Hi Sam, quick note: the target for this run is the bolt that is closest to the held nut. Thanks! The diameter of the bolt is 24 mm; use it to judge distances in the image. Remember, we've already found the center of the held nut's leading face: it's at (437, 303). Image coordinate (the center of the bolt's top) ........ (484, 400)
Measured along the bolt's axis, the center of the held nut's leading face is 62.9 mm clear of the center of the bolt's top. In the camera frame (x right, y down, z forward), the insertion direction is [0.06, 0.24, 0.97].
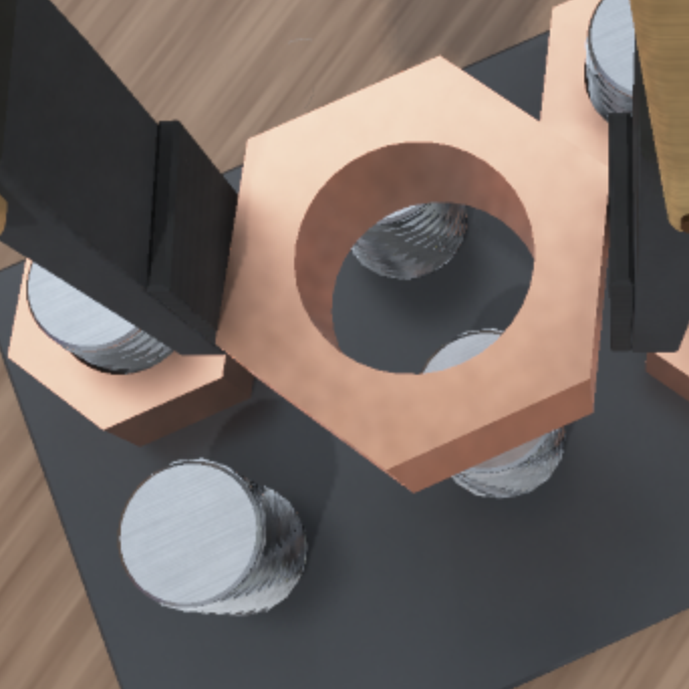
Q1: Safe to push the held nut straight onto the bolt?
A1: Yes. It's lined up and straight, so push it straight on.
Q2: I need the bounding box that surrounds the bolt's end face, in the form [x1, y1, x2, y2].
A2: [416, 333, 553, 468]
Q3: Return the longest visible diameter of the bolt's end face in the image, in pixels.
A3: 137 px
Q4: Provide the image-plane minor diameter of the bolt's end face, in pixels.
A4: 133 px
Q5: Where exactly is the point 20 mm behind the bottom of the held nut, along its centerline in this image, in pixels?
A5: (414, 256)
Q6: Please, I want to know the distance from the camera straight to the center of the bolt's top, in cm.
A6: 23.0 cm
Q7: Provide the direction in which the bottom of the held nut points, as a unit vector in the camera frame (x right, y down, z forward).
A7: [0.06, 0.24, 0.97]
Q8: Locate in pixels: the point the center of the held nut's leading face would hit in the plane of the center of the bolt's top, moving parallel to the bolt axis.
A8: (484, 400)
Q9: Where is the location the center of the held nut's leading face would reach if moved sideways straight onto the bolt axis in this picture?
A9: (437, 303)
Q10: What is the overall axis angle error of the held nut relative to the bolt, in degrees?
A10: 0.0 degrees
